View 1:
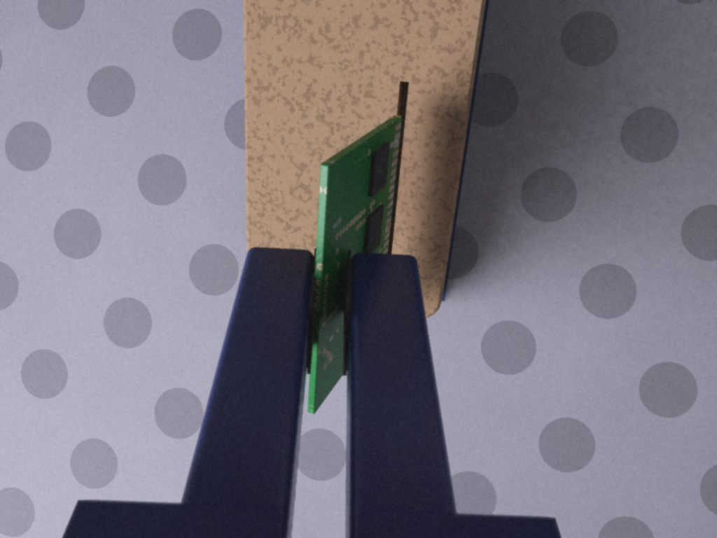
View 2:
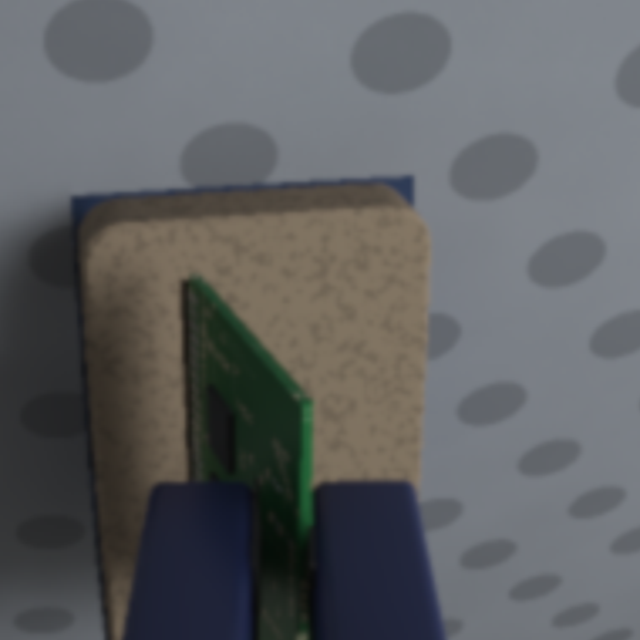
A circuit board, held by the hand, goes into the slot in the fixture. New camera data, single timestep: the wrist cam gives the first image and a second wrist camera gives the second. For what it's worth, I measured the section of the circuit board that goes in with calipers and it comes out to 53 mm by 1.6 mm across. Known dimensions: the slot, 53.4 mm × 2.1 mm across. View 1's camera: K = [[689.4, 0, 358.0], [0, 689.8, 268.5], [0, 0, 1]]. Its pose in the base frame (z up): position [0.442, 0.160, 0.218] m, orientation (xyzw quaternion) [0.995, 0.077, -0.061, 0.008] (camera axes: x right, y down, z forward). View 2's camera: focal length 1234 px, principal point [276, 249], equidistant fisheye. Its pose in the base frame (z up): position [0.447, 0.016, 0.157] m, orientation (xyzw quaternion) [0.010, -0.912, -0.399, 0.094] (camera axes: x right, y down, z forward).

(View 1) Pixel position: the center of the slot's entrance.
[393, 191]
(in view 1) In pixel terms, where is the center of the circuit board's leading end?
[387, 226]
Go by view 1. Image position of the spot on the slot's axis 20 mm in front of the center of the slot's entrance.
[381, 225]
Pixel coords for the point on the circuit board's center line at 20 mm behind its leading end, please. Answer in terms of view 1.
[356, 259]
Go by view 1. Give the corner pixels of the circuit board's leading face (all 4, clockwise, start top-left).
[395, 117], [402, 118], [380, 320], [374, 319]
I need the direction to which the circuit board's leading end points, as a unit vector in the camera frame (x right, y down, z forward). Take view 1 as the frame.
[0.36, -0.40, 0.84]
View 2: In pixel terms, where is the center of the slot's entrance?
[192, 439]
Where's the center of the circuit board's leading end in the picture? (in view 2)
[197, 438]
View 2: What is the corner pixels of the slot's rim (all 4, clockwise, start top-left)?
[179, 282], [193, 281], [204, 578], [192, 579]
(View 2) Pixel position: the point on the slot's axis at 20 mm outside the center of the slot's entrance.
[209, 505]
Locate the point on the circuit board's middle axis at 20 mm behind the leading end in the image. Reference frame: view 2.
[245, 508]
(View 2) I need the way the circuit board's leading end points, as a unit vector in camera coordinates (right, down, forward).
[-0.37, -0.34, 0.86]
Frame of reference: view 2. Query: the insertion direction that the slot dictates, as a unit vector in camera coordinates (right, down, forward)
[-0.18, -0.33, 0.93]
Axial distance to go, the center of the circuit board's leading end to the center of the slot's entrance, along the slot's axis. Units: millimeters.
9.2 mm
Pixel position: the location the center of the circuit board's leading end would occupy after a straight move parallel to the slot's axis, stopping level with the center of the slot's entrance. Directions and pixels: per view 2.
[190, 410]
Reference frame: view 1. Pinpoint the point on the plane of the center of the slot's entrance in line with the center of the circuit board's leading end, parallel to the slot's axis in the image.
[392, 211]
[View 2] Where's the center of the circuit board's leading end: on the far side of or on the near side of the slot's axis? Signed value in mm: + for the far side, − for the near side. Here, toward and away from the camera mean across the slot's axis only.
-5.1
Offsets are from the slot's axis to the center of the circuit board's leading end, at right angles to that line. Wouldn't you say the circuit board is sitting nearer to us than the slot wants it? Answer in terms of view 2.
Yes
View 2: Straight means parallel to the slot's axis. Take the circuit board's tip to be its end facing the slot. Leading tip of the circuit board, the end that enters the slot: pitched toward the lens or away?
Toward the lens
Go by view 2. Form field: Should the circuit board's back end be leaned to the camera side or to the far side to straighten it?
The back end should be leaned 4° to the camera side.
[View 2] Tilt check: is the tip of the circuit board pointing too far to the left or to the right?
left
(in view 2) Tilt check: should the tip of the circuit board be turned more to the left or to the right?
right
